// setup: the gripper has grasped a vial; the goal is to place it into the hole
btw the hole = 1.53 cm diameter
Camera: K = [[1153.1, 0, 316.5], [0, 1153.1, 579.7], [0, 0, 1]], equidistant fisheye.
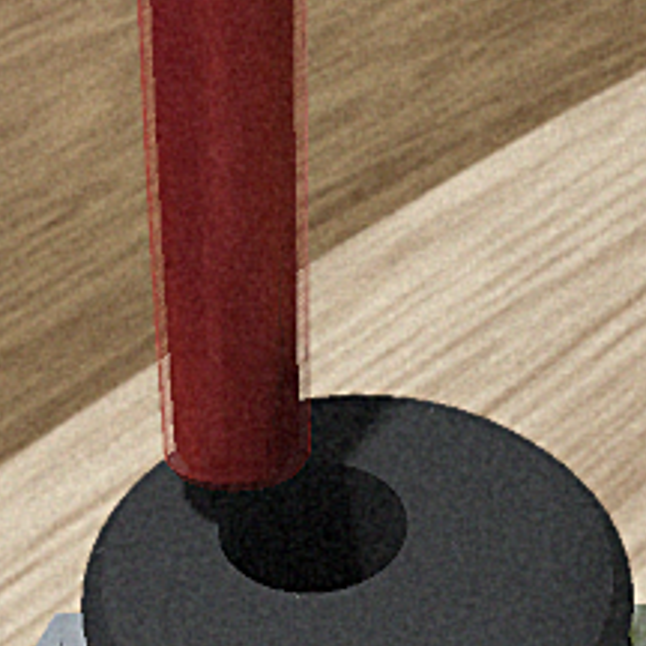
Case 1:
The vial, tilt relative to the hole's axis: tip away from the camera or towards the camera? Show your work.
If it were straight, the vial would be seen about 50° from end-on
It's seen about 64° from end-on
Its tail end leans 64 - 50 = 14° away from the camera, so its tip points towards the camera
So: Towards
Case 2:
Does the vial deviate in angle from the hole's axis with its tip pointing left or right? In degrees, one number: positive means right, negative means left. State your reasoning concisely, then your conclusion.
Tip at (237, 460)
30 mm back along its center line: (224, 88)
If it were straight, that would be at (199, 118)
The difference has a component of 24.9 px right
At about 14.62 px/mm, that's 24.9 / 14.62 = 1.7 mm
Its tail end leans asin(1.7 / 30) = 3° that way, so its tip points left
So: -3
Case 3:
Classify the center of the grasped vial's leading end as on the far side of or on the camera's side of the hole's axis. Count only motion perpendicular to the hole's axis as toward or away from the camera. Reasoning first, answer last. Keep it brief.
Tip at (237, 460), hole at (312, 523)
Gap along the axis ≈ 3.3 mm
Pushed straight in, it lands at (241, 491)
Its miss has a component of 39.0 px away from the camera
Scale that way ≈ 8.35 px/mm
Offset = 39.0 / 8.35 = 4.7 mm
So: Far side
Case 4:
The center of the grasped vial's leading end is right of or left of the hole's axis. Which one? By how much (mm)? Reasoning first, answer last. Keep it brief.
Tip at (237, 460), hole at (312, 523)
Gap along the axis ≈ 3.3 mm
Pushed straight in, it lands at (241, 491)
Its miss has a component of 68.1 px left
Scale that way ≈ 12.26 px/mm
Offset = 68.1 / 12.26 = 5.6 mm
So: Left, 5.6 mm
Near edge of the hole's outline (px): (321, 593)
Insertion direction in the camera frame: [0.04, 0.68, 0.73]
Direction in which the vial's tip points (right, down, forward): [0.01, 0.85, 0.53]
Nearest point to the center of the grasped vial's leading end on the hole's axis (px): (310, 493)
